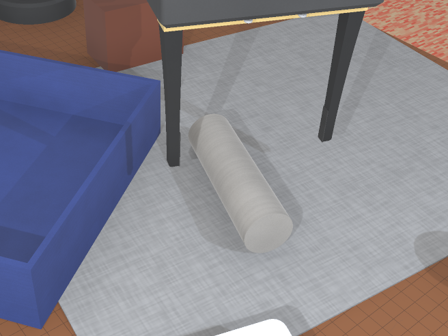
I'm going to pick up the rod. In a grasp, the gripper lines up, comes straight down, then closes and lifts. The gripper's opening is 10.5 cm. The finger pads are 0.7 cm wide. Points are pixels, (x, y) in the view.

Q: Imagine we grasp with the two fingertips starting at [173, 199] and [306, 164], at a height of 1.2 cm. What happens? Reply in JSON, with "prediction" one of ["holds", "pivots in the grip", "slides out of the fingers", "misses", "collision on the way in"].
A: {"prediction": "holds"}
